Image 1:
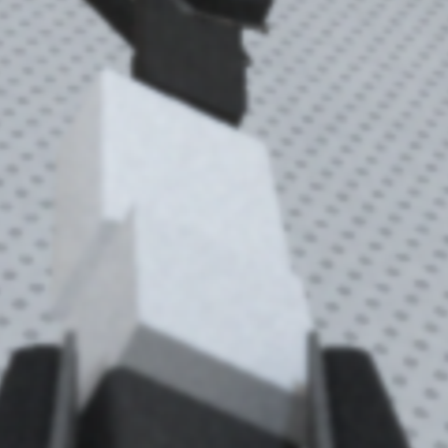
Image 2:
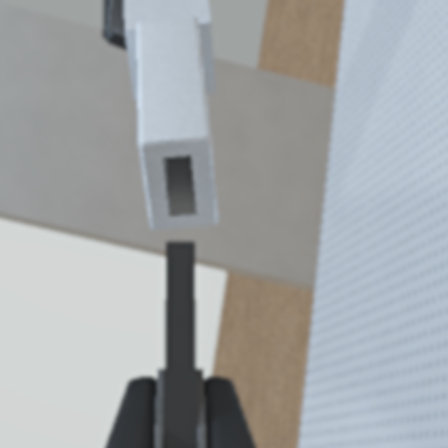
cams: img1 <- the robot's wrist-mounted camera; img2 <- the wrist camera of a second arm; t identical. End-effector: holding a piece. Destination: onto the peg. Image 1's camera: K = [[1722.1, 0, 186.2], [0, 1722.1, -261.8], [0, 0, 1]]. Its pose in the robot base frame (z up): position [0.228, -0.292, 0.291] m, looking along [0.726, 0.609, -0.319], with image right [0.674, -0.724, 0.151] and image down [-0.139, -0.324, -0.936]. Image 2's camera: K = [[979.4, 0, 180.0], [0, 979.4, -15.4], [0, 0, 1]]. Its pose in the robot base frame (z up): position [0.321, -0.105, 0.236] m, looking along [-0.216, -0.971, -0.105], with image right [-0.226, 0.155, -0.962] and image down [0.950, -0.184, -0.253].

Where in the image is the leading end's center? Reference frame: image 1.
(161, 148)
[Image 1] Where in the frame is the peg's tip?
(189, 105)
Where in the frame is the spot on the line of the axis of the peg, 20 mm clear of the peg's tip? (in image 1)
(190, 235)
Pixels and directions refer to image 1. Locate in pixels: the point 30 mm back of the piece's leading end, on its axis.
(181, 375)
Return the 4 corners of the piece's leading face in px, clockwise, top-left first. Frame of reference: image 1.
(103, 65), (268, 144), (218, 229), (54, 151)
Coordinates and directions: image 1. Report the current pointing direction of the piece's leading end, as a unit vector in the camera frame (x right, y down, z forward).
[-0.05, -0.23, 0.97]
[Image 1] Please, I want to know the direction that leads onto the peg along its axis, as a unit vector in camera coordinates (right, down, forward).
[0.00, -0.26, 0.97]
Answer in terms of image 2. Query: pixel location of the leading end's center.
(180, 186)
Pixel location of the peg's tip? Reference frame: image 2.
(180, 264)
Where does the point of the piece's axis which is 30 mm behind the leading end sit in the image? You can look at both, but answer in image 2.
(169, 31)
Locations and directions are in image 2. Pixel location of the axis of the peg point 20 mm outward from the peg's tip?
(180, 135)
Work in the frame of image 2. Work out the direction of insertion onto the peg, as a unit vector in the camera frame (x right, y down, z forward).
[0.00, 0.59, -0.81]
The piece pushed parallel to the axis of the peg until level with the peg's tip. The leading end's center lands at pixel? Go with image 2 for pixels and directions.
(180, 250)
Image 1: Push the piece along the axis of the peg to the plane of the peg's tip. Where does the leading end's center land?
(163, 93)
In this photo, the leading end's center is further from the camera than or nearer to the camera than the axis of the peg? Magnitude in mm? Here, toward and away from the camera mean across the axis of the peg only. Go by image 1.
Nearer, 1.0 mm
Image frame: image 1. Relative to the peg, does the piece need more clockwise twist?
No.
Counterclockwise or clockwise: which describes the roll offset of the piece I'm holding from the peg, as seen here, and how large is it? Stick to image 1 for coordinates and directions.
Clockwise, 4.5°.
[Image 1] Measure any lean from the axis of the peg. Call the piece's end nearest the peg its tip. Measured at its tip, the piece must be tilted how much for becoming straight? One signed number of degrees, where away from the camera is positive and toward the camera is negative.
-1.9°
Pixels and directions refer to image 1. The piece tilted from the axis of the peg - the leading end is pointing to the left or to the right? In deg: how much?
Left, 2.8 degrees
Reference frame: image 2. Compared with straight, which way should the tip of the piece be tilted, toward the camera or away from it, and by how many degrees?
Away from the camera, 1.8°
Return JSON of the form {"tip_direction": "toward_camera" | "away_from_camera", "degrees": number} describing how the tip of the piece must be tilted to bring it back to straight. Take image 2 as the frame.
{"tip_direction": "away_from_camera", "degrees": 1.8}
